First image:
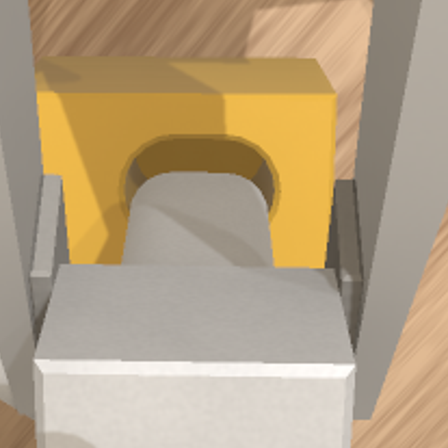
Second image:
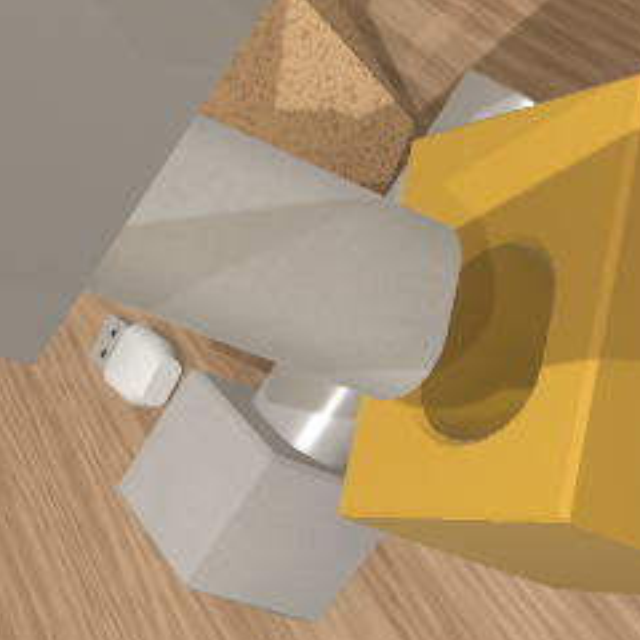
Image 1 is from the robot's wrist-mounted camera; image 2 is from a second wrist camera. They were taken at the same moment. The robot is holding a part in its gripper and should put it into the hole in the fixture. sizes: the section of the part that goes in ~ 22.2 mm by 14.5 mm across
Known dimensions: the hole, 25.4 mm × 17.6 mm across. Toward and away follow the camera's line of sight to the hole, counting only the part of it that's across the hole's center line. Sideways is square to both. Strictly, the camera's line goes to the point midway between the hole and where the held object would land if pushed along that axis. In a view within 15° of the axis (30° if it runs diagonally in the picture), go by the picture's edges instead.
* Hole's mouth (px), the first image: [199, 191]
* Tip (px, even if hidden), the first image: [198, 215]
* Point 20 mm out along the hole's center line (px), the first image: [199, 221]
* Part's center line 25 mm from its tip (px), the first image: [197, 270]
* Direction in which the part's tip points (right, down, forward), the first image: [0.00, -0.40, 0.92]
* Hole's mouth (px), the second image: [479, 339]
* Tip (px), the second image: [410, 312]
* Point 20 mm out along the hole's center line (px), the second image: [364, 286]
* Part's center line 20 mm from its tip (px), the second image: [278, 258]
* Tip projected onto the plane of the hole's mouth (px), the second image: [470, 339]
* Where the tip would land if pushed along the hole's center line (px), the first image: [199, 199]
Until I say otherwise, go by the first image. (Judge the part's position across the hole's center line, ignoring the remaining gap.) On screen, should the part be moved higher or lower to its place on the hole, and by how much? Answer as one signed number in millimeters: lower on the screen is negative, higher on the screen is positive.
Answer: +1 mm
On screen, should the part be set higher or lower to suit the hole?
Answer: higher
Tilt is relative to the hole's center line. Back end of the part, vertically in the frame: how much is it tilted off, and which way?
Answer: 5°, down
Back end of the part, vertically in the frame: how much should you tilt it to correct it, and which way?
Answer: 5°, up
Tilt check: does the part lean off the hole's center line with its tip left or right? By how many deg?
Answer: 0°
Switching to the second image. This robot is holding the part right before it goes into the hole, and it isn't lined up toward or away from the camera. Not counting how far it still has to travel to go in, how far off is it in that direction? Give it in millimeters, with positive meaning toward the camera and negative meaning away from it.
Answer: -1 mm
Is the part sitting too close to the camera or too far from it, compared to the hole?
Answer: Too far
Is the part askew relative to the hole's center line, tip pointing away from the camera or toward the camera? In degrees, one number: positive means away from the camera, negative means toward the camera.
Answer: -4
